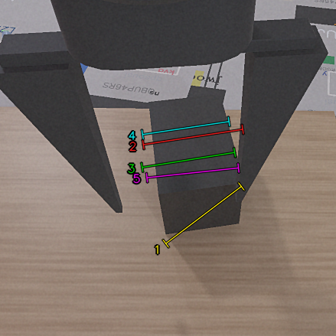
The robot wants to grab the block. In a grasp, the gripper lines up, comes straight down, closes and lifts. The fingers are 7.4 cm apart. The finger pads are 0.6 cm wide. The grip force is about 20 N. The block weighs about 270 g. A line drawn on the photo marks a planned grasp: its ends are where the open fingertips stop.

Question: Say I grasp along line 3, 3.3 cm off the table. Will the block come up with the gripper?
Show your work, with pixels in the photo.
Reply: Open fingertips: (142, 167) and (234, 152)
Way in: clear.
The fingers overlap it by 2.3 cm from their tips.
Width at the pads: 5.8 cm
Once gripped, the pads press on it head-on.
Weight: about 270 g
Center of mass: (193, 162), 0.1 cm horizontally from the middle of where it's gripped
The pads can hold that.
Answer: Yes
